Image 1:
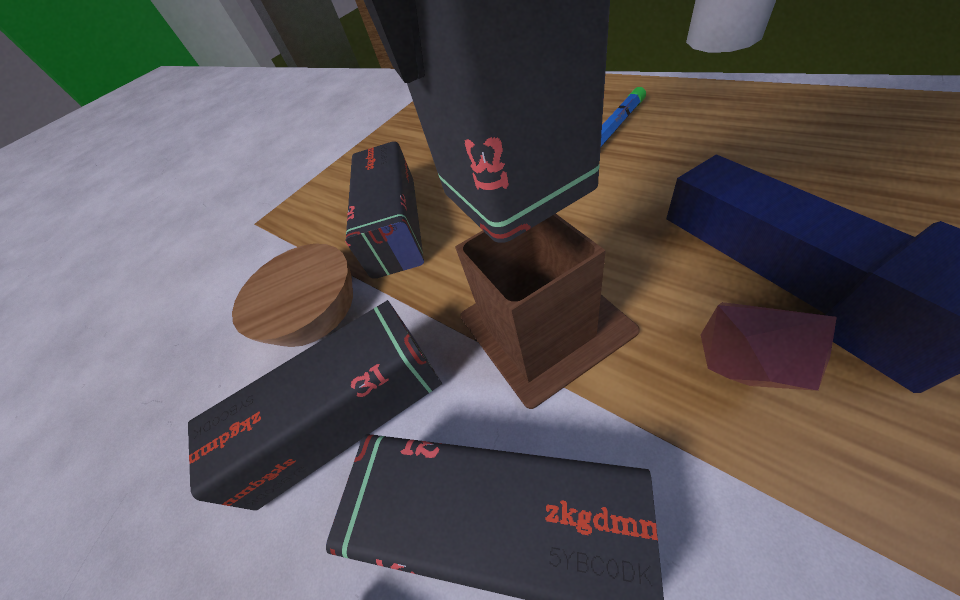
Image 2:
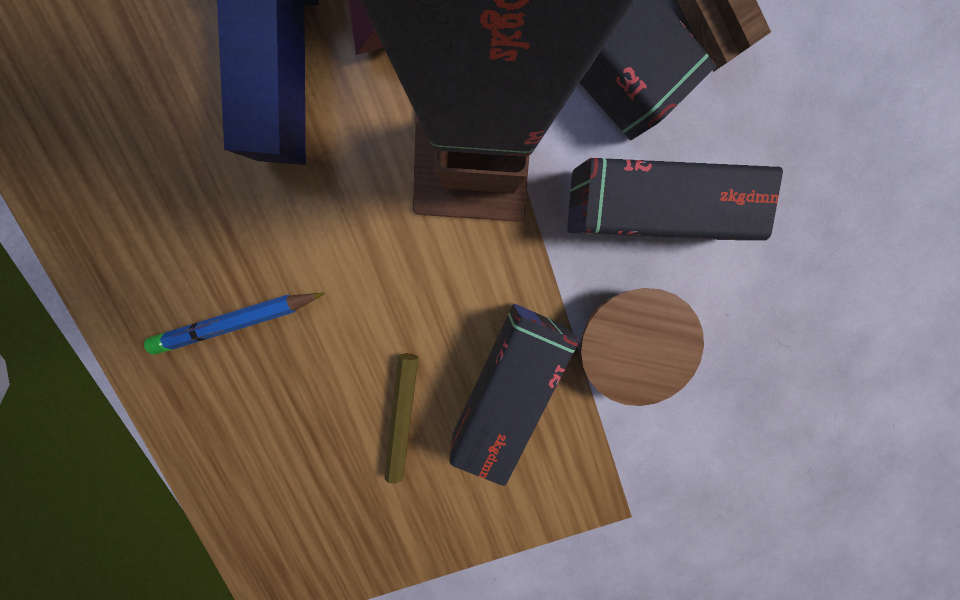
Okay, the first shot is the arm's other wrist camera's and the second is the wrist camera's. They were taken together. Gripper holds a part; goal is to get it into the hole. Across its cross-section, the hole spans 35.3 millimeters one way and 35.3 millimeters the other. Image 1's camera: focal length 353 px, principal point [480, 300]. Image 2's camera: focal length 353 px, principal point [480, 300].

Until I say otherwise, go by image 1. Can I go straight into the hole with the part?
Yes. It's lined up and straight, so guide it straight in.
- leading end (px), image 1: [516, 187]
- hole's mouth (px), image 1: [525, 248]
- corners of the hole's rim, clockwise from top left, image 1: [459, 246], [535, 202], [600, 250], [512, 305]
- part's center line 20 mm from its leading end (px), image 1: [506, 120]
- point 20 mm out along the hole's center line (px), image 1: [518, 202]
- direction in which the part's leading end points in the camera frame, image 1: [0.21, 0.59, 0.78]
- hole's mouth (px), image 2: [483, 122]
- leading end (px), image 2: [485, 96]
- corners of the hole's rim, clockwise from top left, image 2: [440, 69], [532, 76], [524, 173], [436, 167]
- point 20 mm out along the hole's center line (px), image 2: [484, 103]
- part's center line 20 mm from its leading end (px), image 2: [487, 66]
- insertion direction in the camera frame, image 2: [-0.01, -0.17, 0.98]
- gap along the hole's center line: 25.6 mm
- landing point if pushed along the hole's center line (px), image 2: [483, 122]
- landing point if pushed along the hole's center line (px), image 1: [525, 248]
